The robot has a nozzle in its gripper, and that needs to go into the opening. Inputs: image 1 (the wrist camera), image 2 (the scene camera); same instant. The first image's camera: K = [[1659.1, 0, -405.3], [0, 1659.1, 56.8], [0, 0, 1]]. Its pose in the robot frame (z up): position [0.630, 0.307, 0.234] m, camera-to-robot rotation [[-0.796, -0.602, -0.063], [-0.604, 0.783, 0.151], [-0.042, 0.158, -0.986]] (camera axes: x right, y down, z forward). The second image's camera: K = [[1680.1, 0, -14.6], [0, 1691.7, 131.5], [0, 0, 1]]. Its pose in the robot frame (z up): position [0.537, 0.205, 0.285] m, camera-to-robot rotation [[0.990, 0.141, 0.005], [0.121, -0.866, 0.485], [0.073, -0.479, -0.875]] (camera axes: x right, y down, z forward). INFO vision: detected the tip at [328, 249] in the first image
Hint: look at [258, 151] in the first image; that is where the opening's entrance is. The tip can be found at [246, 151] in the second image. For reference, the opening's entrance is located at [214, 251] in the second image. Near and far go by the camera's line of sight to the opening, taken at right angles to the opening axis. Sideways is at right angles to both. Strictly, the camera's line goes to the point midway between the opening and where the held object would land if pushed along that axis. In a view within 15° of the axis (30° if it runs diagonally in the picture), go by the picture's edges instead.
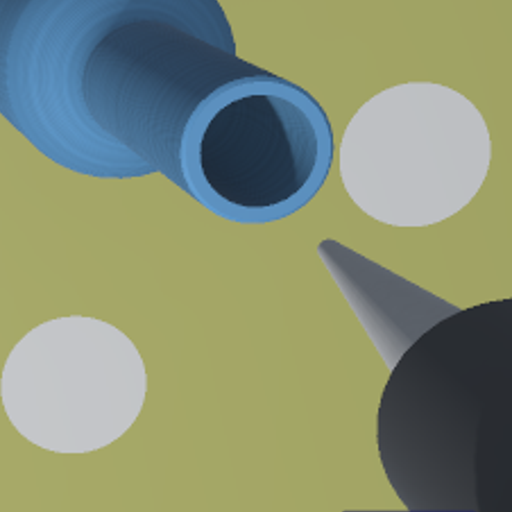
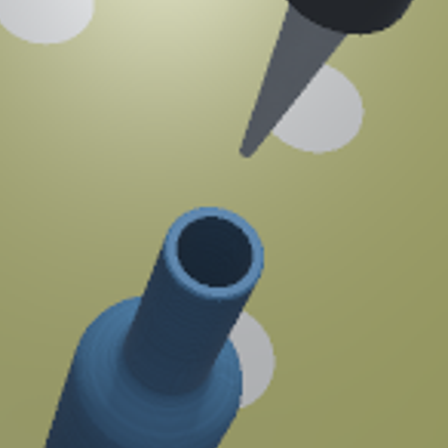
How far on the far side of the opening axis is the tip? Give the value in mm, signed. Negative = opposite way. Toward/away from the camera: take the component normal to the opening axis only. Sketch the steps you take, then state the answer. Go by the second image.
The second image: tip at [246, 151], opening at [214, 251]
The first image: tip at [328, 249], opening at [258, 151]
Let g be the gap along the axis, d the offset away from the second image's camera, and s the offset to the right in the second image
s ≈ -1.5 mm
In the second image it looks 12.4 mm out along the axis: 0.46 g + 0.89 d + 0.01 s = 12.4
In the first image it looks 8.1 mm out along the axis: 0.39 g - 0.39 d - 0.84 s = 8.1
Solving: g = 20.8 mm, d = 3.2 mm
=> 3.2
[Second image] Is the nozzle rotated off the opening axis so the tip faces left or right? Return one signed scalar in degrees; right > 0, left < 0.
-3
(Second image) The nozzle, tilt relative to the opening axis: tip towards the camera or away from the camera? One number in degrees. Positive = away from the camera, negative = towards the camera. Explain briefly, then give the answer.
If it were straight, the nozzle would be seen about 31° from end-on
It's seen about 36° from end-on
Its back end leans 36 - 31 = 5° away from the camera, so its tip points towards the camera
=> -5
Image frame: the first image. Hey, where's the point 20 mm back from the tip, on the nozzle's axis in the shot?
[421, 336]
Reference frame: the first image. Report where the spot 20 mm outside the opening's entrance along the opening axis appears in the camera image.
[351, 207]
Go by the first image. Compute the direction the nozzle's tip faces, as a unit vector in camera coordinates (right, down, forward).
[0.14, -0.16, 0.98]
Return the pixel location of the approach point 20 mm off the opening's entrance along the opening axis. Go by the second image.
[246, 181]
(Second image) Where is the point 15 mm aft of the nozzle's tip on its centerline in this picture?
[283, 83]
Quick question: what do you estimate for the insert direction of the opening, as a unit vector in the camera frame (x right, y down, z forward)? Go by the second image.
[-0.07, 0.48, 0.87]
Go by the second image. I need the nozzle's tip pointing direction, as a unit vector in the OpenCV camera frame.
[-0.15, 0.52, 0.84]
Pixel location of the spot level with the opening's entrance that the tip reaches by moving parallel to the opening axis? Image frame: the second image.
[212, 226]
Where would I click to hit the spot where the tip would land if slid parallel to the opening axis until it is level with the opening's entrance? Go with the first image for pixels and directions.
[235, 185]
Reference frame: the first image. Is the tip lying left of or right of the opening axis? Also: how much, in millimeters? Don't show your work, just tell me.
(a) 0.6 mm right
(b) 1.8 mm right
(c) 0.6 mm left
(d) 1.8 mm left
d
